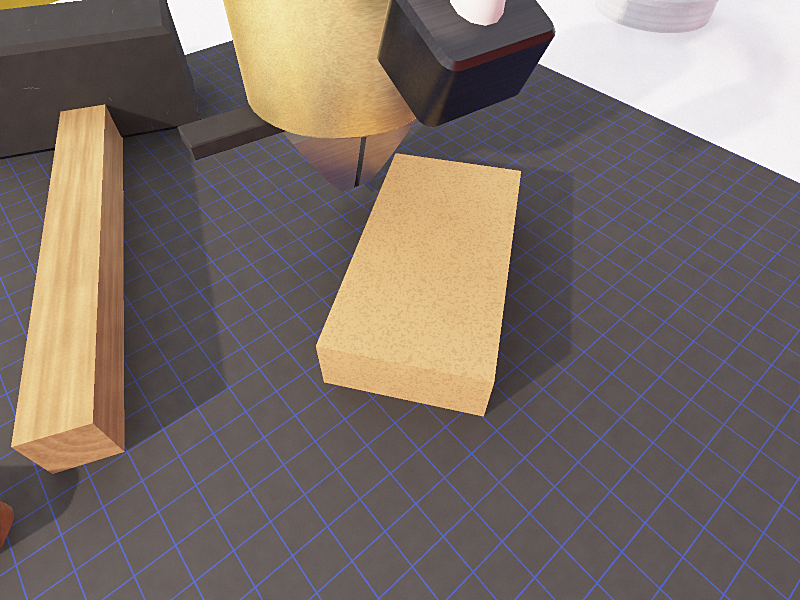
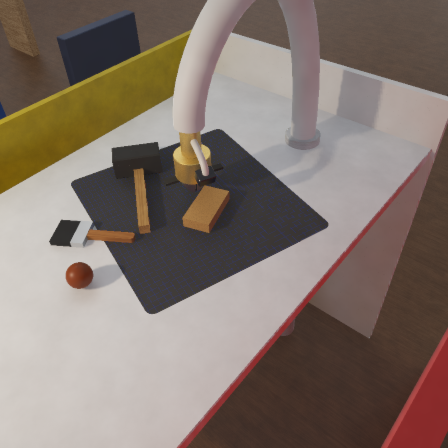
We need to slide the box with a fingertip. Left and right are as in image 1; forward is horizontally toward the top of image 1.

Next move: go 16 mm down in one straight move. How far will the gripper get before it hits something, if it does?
About 3 mm
